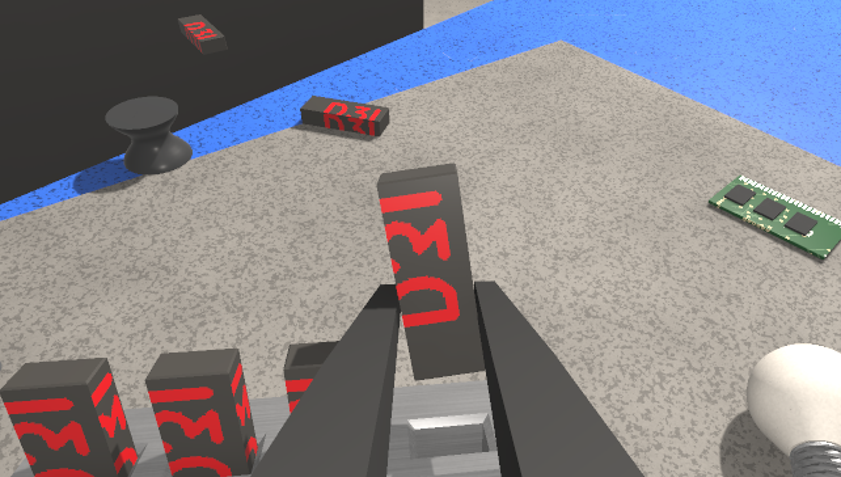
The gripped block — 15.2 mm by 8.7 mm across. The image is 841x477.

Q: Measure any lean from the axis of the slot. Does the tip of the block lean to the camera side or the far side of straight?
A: It leans to the camera side, by 3°.

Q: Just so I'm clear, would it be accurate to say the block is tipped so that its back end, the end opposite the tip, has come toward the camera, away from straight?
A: No

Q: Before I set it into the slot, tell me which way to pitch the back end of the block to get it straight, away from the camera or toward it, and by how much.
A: Toward the camera by 3°

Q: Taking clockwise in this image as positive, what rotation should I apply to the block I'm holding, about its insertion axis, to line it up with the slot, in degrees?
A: -4°

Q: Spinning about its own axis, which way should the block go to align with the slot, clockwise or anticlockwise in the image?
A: It should go anticlockwise.

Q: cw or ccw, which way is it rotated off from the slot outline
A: cw

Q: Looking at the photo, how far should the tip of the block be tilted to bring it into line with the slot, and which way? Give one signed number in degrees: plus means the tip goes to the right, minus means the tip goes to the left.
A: -8°

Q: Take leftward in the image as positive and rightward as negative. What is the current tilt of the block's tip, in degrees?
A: -8°

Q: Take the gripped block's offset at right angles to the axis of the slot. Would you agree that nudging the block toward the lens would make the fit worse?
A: No

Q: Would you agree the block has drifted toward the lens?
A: No

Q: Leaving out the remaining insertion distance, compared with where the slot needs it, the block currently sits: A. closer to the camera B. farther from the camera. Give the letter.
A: B
